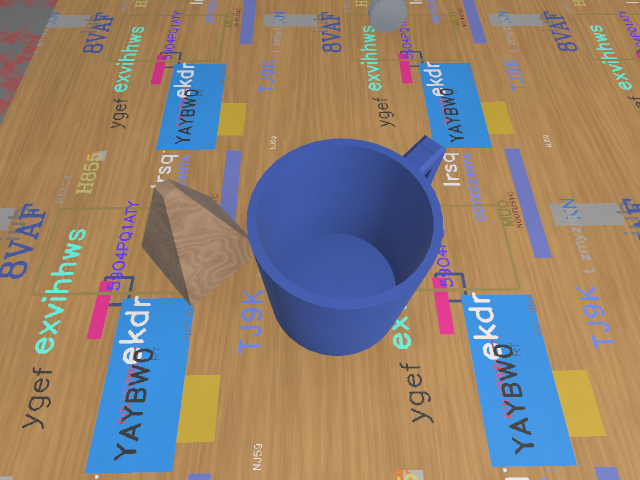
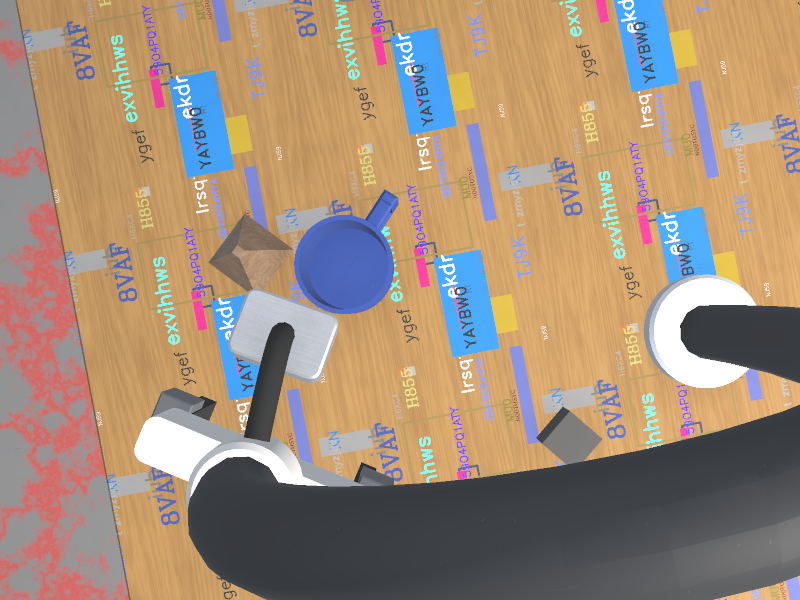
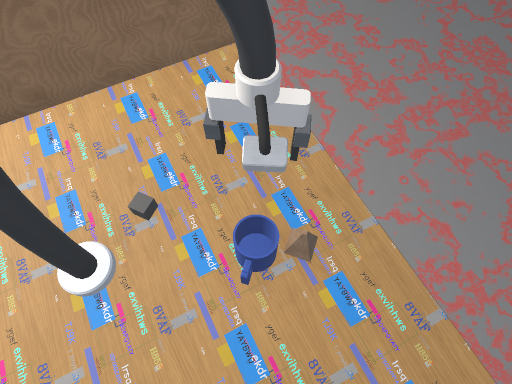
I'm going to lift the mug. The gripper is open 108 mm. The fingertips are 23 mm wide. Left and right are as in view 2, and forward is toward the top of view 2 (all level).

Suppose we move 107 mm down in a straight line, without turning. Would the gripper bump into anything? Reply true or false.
false
